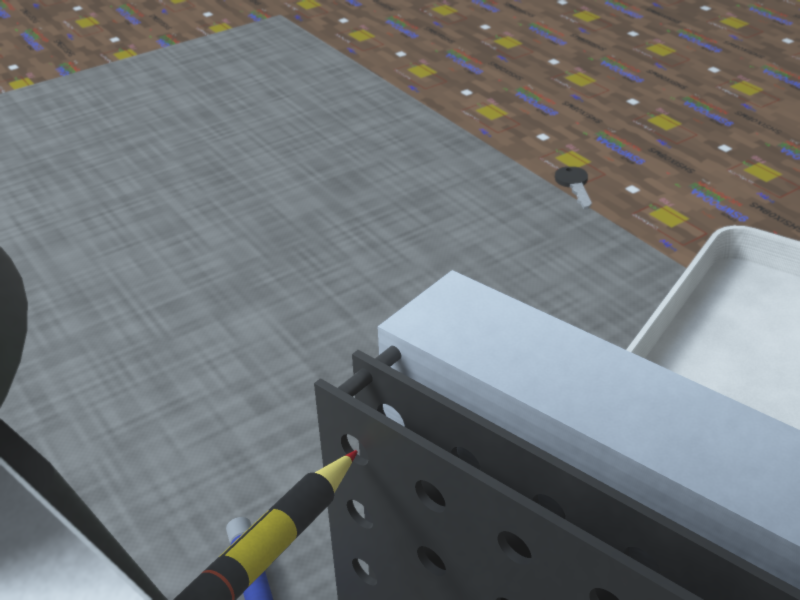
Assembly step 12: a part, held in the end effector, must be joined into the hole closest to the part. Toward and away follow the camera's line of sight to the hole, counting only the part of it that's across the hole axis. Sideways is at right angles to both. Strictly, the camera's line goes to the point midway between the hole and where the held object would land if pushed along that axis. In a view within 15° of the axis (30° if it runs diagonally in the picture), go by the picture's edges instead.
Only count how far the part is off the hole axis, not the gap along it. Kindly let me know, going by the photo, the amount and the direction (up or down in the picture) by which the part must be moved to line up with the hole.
Up, 0.7 mm
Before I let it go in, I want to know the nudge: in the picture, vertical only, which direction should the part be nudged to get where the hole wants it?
Up
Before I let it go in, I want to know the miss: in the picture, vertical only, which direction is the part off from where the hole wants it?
Down
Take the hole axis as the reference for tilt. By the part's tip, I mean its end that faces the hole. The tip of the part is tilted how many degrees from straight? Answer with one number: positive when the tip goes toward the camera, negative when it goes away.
-17°
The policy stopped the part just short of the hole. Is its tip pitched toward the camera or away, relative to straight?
Its tip is pitched away from the camera.
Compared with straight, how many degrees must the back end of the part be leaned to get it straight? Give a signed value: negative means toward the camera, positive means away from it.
+17°
